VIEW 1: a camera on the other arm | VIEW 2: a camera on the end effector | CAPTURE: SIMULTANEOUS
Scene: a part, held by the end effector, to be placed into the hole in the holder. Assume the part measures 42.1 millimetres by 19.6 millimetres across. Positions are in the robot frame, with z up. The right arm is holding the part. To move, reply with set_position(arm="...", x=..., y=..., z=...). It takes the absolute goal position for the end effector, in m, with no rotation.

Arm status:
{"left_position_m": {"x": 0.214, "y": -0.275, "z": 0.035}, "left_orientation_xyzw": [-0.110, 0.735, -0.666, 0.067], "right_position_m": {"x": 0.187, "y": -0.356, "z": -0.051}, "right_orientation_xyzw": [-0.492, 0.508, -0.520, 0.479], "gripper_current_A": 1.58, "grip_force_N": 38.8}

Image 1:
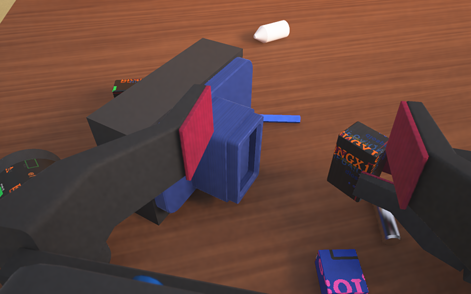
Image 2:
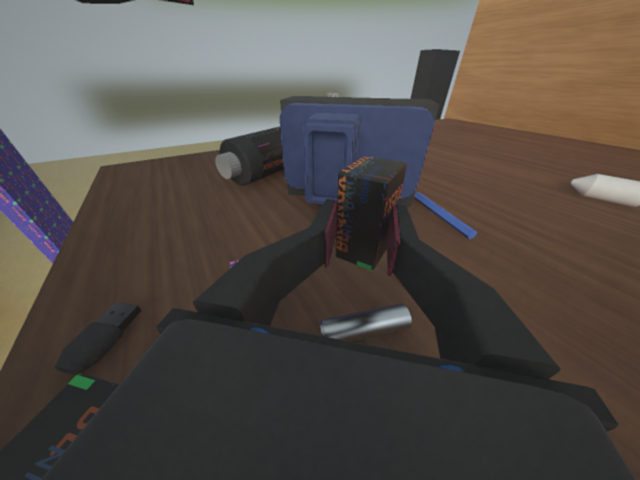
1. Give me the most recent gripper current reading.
1.58 A

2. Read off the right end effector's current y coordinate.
-0.356

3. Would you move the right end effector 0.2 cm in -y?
set_position(arm="right", x=0.187, y=-0.358, z=-0.051)
